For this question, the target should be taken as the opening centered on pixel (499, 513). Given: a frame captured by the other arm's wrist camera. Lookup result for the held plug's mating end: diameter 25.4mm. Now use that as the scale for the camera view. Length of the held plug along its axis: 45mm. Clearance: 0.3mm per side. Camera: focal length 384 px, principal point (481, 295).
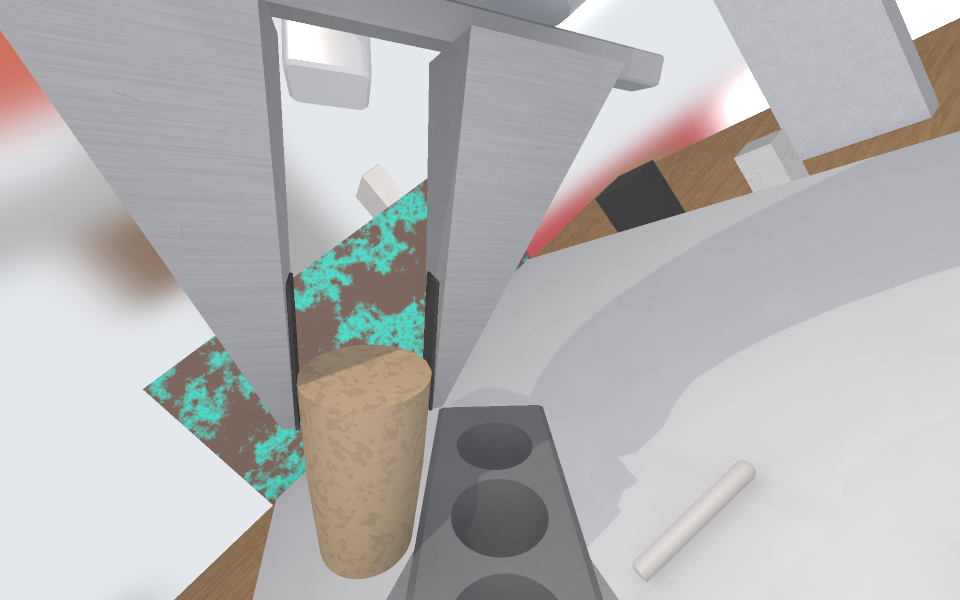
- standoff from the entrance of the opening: 2.6 mm
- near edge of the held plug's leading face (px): (361, 578)
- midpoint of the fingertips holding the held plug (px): (366, 409)
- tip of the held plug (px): (367, 534)
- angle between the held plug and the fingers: 0°

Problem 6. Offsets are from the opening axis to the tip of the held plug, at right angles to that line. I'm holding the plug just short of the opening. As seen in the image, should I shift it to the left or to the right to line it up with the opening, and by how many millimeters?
To the right, 33.7 mm

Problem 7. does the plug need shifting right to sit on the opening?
yes

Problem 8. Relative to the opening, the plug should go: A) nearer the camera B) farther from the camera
B

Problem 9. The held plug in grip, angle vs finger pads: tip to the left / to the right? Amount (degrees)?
0°
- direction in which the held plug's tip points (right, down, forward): [-0.09, 0.95, 0.30]
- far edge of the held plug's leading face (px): (372, 499)
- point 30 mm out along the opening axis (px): (498, 413)

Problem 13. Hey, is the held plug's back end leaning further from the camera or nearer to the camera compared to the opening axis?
nearer

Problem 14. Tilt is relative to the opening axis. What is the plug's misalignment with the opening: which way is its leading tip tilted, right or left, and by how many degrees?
Left, 6 degrees
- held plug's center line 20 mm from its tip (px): (367, 468)
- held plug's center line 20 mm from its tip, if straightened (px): (359, 464)
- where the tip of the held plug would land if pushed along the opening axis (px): (368, 543)
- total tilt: 7°
